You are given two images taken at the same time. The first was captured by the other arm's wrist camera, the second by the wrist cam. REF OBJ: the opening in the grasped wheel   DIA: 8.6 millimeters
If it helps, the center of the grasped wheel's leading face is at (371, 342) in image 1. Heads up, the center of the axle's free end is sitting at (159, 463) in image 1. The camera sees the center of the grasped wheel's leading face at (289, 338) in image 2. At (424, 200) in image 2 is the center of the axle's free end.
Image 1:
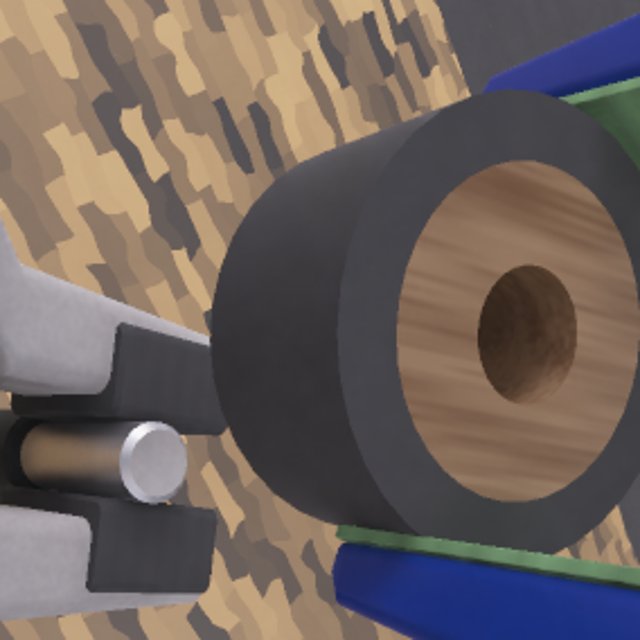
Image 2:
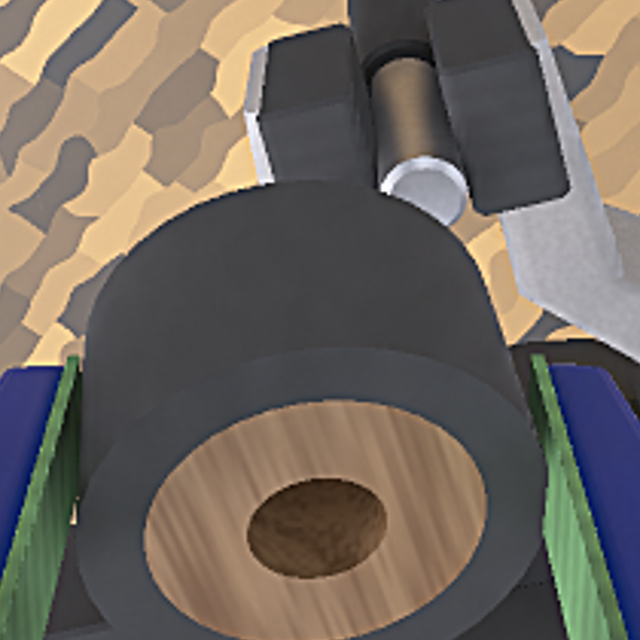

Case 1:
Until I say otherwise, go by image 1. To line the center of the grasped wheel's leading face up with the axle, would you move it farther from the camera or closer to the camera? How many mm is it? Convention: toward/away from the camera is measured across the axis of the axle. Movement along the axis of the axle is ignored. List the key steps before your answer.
Image 1: leading end at (371, 342), axle at (159, 463)
Image 2: leading end at (289, 338), axle at (424, 200)
Let g be the gap along the axis, d the offset away from image 1's camera, and s the offset downward in image 1
s ≈ -9.8 mm
In image 1 it looks 15.7 mm out along the axis: 0.55 g + 0.83 d + 0.09 s = 15.7
In image 2 it looks 8.0 mm out along the axis: 0.5 g - 0.84 d - 0.22 s = 8.0
Solving: g = 21.4 mm, d = 5.8 mm
Answer: 5.8 mm closer
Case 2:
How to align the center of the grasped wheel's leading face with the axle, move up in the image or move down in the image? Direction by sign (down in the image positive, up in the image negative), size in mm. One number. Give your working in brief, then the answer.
Leading end at (371, 342), axle at (159, 463)
Gap along the axis ≈ 21.3 mm
Pushed straight on, it lands at (207, 357)
Its miss has a component of 104.9 px up in the image
Scale that way ≈ 10.65 px/mm
Offset = 104.9 / 10.65 = 9.8 mm
Answer: +9.8
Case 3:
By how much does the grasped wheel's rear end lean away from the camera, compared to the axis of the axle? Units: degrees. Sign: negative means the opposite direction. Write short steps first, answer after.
Leading end at (371, 342)
10 mm back along its center line: (461, 338)
If it were straight, that would be at (479, 332)
The difference has a component of 15.8 px closer to the camera
At about 9.05 px/mm, that's 15.8 / 9.05 = 1.7 mm
Its rear end leans asin(1.7 / 10) = 10° that way, so its leading end points farther from the camera
Answer: -10
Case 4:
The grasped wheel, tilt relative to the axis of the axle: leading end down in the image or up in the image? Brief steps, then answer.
Leading end at (371, 342)
10 mm back along its center line: (461, 338)
If it were straight, that would be at (479, 332)
The difference has a component of 6.8 px down in the image
At about 14.81 px/mm, that's 6.8 / 14.81 = 0.5 mm
Its rear end leans asin(0.5 / 10) = 3° that way, so its leading end points up in the image
Answer: up
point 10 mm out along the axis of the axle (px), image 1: (225, 467)
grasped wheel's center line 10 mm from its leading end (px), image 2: (306, 450)
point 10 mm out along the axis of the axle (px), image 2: (435, 265)
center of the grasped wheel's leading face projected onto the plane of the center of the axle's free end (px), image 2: (292, 188)
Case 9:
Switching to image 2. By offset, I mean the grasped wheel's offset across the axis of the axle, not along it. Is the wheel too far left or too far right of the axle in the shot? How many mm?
Left, 11.3 mm
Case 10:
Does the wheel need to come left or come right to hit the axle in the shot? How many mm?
Right, 11.3 mm
